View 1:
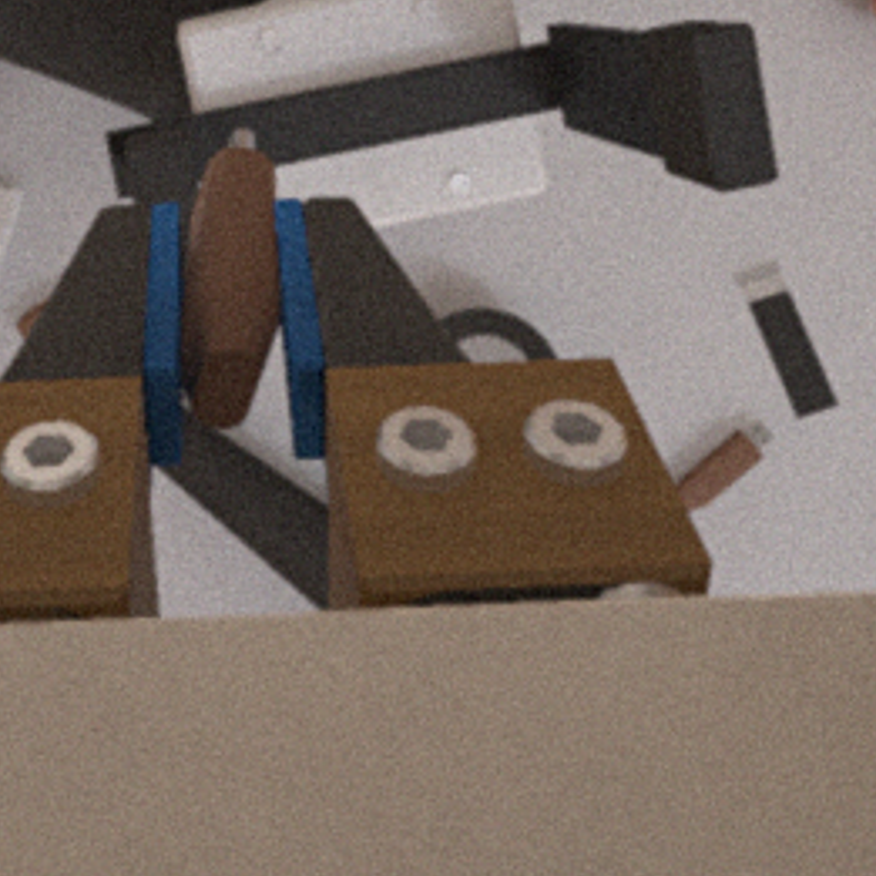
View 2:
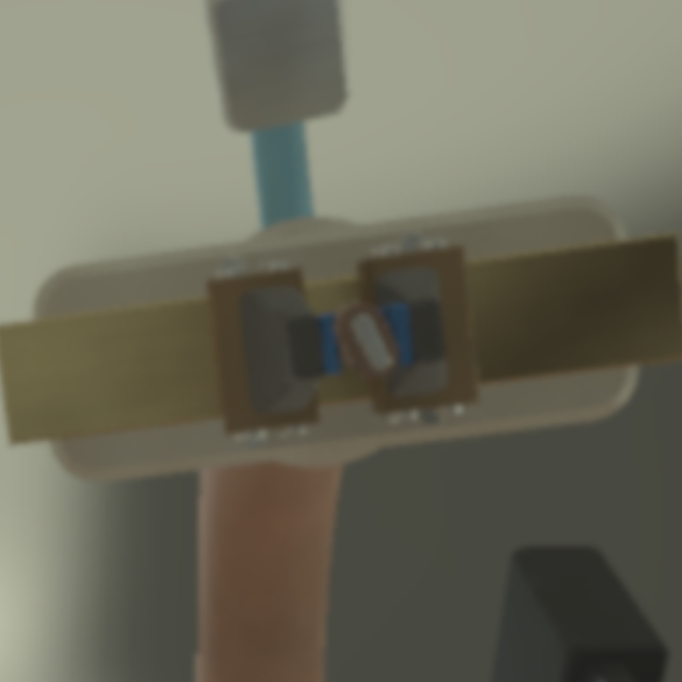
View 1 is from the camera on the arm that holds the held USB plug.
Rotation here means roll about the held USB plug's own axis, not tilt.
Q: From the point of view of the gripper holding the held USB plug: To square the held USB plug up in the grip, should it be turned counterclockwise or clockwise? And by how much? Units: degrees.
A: counterclockwise, 18°
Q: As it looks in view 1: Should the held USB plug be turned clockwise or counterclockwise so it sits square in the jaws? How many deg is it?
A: counterclockwise, 18°
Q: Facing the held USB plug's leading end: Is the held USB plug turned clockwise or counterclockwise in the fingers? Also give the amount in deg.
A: counterclockwise, 18°
